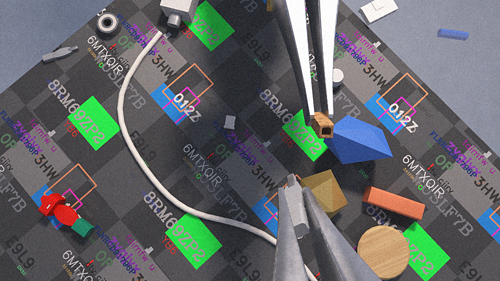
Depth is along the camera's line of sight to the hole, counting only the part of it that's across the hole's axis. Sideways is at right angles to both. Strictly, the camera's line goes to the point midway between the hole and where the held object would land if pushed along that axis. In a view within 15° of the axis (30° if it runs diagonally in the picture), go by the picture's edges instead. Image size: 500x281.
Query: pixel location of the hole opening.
(326, 131)

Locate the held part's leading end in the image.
(291, 177)

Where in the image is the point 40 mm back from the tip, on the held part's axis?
(298, 227)

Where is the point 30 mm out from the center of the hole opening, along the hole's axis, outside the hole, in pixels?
(344, 156)

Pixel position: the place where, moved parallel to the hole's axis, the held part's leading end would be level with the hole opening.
(291, 176)

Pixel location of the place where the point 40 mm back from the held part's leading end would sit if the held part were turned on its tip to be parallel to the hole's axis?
(305, 223)

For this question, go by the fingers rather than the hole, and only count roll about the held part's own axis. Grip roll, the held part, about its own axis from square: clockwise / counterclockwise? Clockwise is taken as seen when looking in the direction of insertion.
Counterclockwise

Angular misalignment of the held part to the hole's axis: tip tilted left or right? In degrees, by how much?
Right, 4.4°

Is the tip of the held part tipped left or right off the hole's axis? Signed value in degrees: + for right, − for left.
4.4

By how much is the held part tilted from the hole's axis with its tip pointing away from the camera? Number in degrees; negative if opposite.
-0.3

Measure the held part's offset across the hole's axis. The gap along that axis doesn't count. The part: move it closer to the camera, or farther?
Closer

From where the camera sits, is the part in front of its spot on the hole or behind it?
behind

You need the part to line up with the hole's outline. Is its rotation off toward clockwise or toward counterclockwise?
It's off toward counterclockwise.

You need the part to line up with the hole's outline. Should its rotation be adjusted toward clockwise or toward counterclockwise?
It should be adjusted toward clockwise.

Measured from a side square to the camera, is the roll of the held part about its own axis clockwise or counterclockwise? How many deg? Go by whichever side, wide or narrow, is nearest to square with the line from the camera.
Unclear from this view: probably between 6.0° clockwise and 27.0° counterclockwise. A closer look or another angle would help.

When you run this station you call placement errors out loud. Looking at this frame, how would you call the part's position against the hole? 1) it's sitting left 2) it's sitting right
1

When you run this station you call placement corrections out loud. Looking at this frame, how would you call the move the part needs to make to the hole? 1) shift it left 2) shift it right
2
